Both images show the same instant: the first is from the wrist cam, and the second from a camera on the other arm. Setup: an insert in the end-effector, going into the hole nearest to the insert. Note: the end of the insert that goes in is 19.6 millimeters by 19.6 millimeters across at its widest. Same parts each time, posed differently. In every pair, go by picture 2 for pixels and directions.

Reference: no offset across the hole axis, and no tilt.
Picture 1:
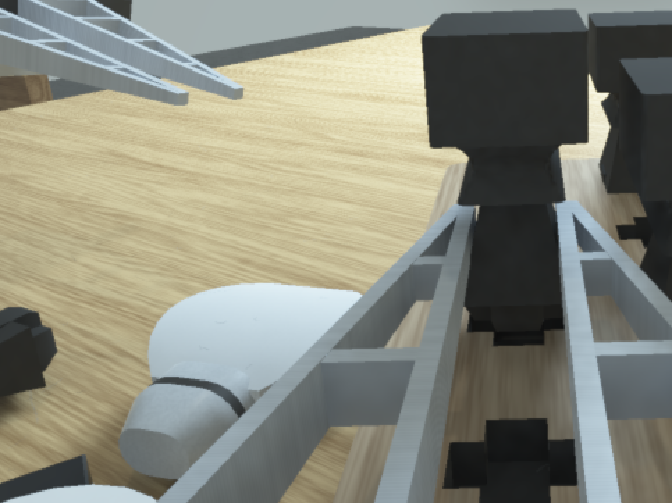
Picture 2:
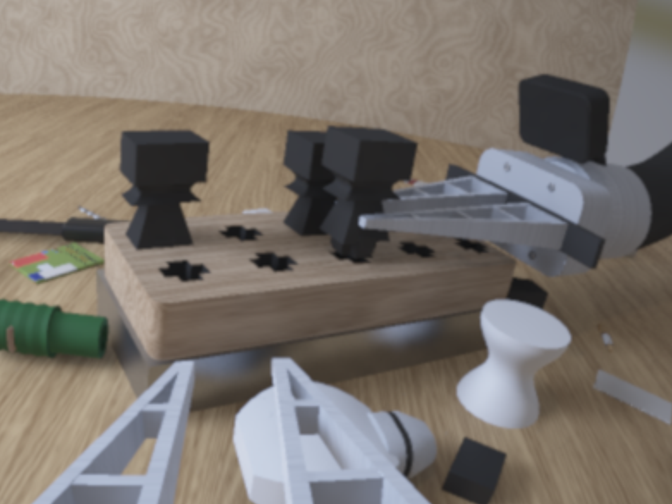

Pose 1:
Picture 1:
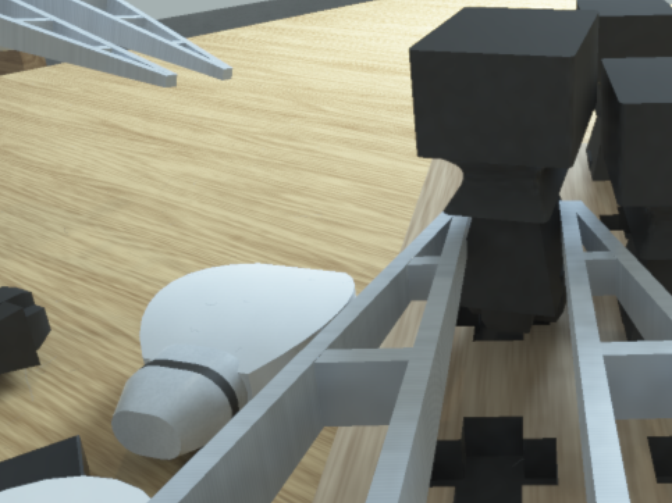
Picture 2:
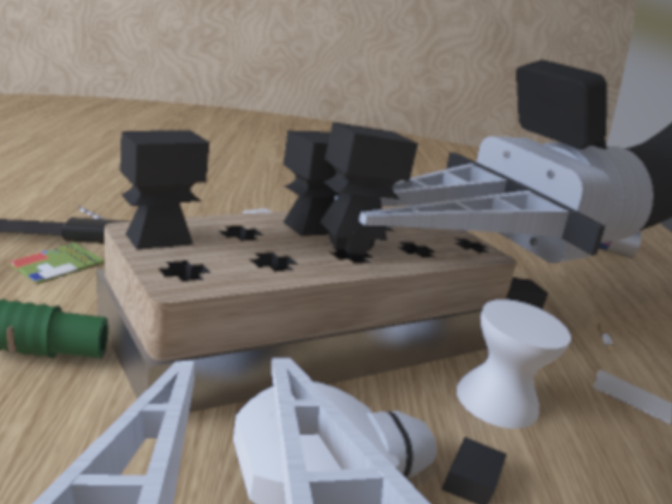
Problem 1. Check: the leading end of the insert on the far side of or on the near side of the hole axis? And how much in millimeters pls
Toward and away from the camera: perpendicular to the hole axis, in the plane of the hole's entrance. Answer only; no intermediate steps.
Far side, 4 mm

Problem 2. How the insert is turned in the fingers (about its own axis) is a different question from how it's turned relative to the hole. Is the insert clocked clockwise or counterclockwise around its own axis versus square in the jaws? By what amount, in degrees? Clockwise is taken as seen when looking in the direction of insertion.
Clockwise, 12°

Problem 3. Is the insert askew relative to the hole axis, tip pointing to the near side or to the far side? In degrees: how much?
Near side, 2°

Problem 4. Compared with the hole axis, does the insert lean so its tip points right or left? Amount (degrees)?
Left, 2°

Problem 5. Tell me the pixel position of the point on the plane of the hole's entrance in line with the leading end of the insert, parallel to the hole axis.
(349, 251)

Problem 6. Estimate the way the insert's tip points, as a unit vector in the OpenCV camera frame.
[-0.14, 0.87, 0.47]
